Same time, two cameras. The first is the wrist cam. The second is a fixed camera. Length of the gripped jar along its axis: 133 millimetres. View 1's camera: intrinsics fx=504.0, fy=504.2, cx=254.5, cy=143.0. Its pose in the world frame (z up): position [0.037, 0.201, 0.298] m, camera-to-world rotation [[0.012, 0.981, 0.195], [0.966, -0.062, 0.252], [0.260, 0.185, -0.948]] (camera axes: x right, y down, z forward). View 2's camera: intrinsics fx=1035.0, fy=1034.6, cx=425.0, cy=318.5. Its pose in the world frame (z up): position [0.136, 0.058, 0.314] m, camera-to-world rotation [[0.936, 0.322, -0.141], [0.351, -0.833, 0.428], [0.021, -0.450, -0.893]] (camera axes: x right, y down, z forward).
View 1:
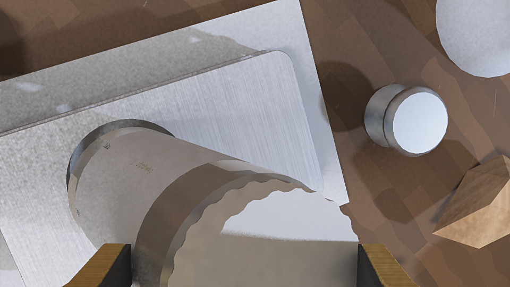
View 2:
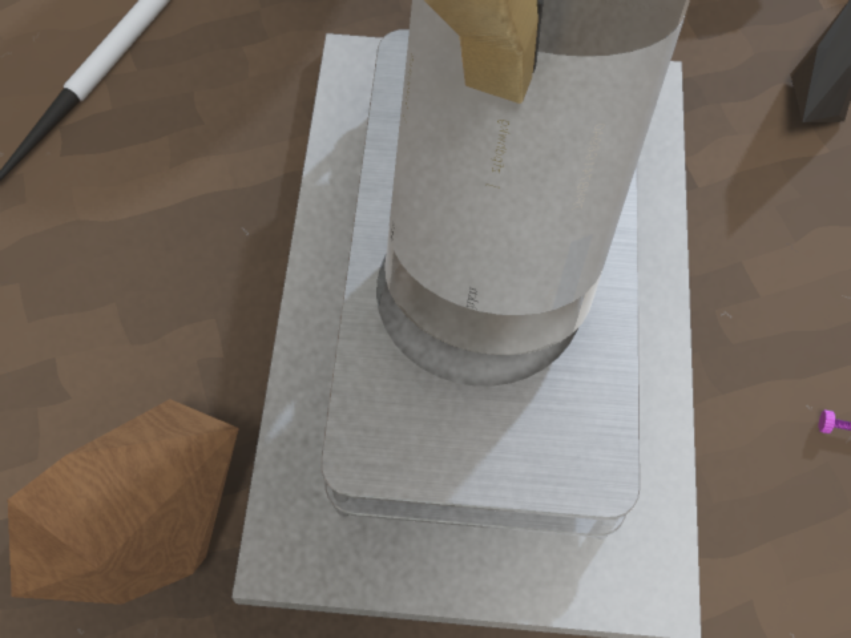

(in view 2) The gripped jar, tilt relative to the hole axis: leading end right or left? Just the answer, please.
left
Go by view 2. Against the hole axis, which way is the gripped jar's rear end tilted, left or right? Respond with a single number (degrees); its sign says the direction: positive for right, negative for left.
2.3
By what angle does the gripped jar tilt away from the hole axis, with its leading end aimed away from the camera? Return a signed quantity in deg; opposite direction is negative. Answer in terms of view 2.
-16.3
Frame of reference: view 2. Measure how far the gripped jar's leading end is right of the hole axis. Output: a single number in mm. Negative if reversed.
1.9
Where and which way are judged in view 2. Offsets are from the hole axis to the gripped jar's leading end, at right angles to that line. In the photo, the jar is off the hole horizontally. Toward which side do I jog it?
The left side
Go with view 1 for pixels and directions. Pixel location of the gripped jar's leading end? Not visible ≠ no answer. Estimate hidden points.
(131, 187)
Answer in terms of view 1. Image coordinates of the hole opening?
(131, 179)
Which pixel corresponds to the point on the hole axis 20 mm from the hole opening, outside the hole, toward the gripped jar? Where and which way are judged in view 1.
(132, 189)
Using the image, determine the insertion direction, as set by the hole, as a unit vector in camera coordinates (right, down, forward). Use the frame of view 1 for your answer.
[-0.26, -0.19, 0.95]
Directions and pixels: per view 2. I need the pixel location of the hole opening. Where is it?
(480, 290)
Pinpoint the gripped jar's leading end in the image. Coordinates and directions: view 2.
(488, 279)
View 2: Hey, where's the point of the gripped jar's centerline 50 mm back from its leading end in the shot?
(517, 143)
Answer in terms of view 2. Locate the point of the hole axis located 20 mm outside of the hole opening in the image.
(485, 256)
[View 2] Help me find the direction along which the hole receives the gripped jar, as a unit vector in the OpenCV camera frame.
[-0.02, 0.45, 0.89]
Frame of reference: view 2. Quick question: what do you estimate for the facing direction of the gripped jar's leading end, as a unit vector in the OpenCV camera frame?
[-0.10, 0.67, 0.73]
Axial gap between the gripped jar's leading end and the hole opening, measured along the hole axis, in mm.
8.2 mm
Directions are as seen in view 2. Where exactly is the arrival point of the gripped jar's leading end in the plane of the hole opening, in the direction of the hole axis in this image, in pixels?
(486, 293)
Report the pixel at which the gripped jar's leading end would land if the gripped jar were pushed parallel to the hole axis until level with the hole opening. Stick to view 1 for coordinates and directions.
(130, 183)
